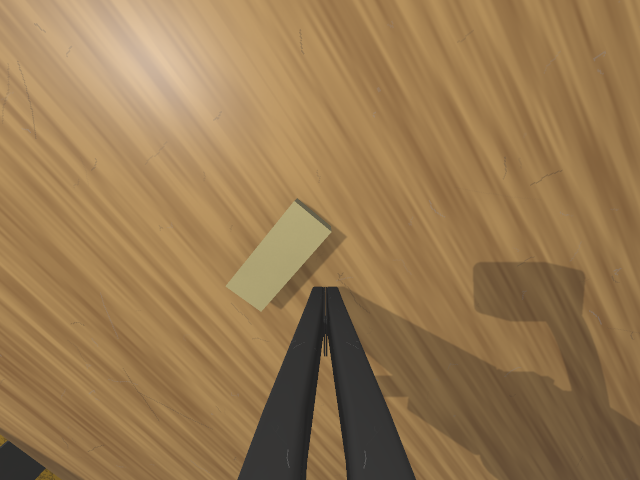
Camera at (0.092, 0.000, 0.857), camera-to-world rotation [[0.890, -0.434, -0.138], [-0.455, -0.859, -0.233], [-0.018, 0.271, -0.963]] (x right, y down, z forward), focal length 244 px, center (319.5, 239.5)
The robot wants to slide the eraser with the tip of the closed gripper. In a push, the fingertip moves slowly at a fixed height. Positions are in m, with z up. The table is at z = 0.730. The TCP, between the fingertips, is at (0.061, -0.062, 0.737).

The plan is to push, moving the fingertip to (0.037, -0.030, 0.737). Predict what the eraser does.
It slides, and turns clockwise by about 40° (seen from above).

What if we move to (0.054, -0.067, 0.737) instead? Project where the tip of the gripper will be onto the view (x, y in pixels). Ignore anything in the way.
(317, 313)
